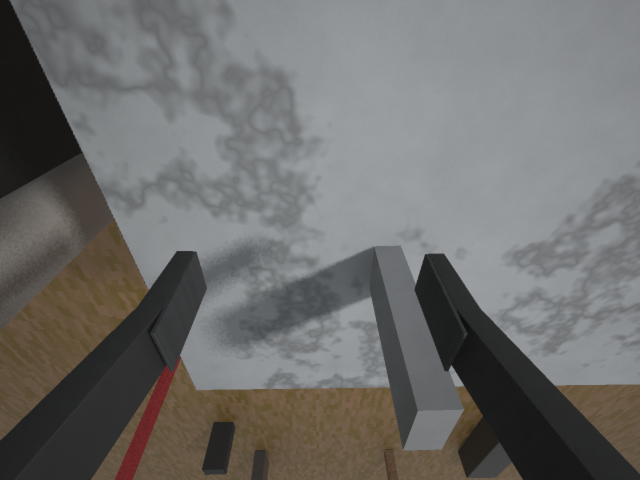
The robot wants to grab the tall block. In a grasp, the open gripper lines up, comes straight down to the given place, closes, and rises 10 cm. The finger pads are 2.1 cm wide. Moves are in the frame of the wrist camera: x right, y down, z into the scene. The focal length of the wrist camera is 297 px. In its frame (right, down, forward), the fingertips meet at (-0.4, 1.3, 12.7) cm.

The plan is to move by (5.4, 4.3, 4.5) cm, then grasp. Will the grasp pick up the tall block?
Yes.

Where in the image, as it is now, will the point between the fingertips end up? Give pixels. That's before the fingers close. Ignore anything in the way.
(407, 337)

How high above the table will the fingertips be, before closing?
6.8 cm

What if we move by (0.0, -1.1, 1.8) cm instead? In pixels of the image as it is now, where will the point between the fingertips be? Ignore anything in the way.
(312, 246)

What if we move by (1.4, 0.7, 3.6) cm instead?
(339, 276)

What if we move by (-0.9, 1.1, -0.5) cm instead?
(289, 300)

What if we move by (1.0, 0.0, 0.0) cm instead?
(336, 271)
